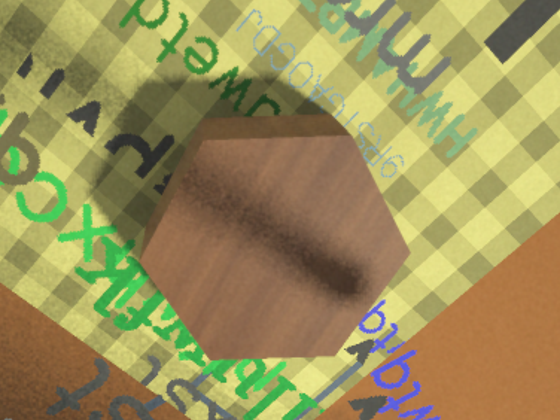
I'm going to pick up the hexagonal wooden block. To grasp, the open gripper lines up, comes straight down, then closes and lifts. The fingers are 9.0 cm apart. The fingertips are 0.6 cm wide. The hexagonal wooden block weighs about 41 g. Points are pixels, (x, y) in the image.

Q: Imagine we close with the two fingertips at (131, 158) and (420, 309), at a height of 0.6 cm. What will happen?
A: It's held firmly, and lifts cleanly.
